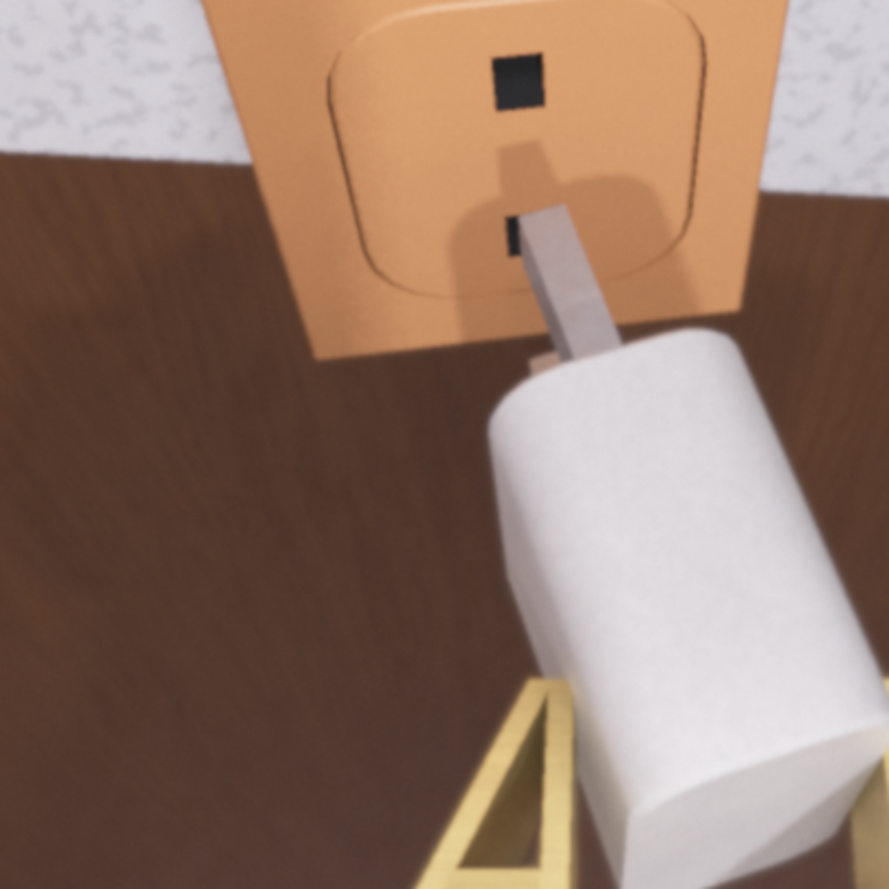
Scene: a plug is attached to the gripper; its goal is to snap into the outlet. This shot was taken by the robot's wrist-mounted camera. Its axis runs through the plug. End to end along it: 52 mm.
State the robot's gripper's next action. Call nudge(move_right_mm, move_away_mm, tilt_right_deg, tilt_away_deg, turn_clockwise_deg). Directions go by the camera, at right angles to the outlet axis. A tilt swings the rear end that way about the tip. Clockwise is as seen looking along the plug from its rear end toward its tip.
nudge(0.0, 0.0, -11, 0, 0)

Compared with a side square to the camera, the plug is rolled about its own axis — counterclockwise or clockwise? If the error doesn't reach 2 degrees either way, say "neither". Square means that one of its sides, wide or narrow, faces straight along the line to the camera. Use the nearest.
Clockwise

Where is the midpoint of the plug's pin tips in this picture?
[545, 303]

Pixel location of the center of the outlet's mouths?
[524, 164]

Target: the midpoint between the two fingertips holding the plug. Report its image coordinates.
[717, 727]

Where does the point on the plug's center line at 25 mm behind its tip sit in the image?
[636, 538]

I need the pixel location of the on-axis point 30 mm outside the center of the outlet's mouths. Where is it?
[566, 441]

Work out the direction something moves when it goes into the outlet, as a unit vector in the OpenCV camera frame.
[-0.15, -0.92, 0.35]

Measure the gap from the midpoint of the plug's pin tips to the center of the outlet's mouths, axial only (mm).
15.6

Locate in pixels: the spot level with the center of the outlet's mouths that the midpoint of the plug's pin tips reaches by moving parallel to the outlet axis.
[523, 164]

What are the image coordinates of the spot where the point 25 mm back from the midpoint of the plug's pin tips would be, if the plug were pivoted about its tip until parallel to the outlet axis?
[582, 550]
